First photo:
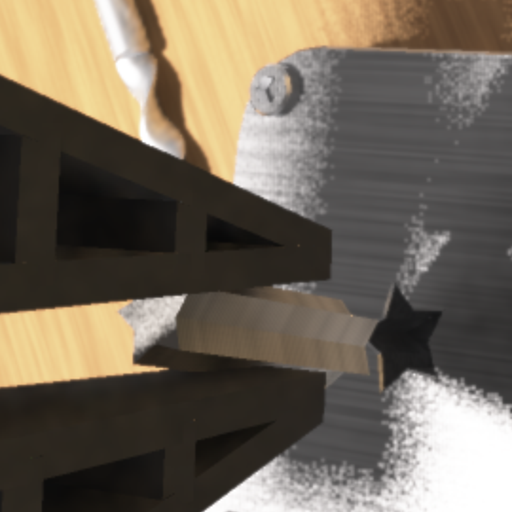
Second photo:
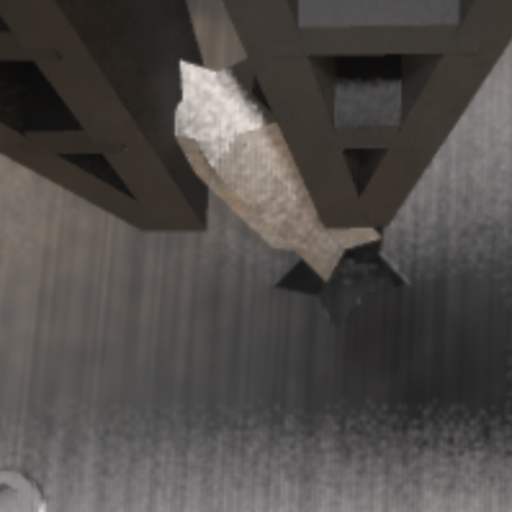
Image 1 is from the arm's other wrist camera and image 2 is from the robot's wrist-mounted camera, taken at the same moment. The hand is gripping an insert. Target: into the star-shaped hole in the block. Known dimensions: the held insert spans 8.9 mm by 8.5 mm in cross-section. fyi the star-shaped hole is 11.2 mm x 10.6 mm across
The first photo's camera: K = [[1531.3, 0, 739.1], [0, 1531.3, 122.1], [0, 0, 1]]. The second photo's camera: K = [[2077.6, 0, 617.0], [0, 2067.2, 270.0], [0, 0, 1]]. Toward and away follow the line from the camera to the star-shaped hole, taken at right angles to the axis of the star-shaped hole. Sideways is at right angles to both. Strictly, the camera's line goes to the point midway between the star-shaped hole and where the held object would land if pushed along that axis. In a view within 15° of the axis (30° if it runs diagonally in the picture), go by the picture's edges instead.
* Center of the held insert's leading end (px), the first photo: (345,344)
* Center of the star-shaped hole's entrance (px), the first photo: (401,338)
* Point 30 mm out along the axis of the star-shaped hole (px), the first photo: (194,344)
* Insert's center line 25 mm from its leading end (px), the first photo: (154,315)
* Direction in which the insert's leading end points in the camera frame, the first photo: [0.45, 0.23, 0.87]
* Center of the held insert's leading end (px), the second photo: (327,225)
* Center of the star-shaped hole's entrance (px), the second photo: (340,263)
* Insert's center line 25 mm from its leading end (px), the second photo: (217,107)
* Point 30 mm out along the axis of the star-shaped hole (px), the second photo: (265,112)
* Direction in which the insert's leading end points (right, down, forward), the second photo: [0.17, 0.30, 0.94]
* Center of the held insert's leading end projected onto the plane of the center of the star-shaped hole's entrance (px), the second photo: (346,265)
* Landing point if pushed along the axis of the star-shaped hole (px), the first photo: (399,343)
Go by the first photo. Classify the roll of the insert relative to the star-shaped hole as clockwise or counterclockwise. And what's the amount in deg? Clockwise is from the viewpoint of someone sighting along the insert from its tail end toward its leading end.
Counterclockwise, 2°
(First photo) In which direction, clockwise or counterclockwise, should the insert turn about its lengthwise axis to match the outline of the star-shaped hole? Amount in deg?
Clockwise, 2°
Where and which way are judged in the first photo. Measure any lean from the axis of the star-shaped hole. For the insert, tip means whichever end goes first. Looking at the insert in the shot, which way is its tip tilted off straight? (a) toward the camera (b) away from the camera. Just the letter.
a
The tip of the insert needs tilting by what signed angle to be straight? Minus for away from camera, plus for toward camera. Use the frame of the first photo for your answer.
-2°
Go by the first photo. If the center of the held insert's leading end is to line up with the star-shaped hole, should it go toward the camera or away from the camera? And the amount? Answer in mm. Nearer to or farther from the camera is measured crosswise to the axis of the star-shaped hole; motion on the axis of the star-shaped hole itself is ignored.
0 mm
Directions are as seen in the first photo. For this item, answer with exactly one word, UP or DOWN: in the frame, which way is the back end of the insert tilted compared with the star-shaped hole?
UP
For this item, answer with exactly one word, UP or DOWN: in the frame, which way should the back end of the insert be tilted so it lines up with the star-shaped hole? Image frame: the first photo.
DOWN
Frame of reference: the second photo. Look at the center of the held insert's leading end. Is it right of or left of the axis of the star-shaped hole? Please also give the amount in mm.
0 mm
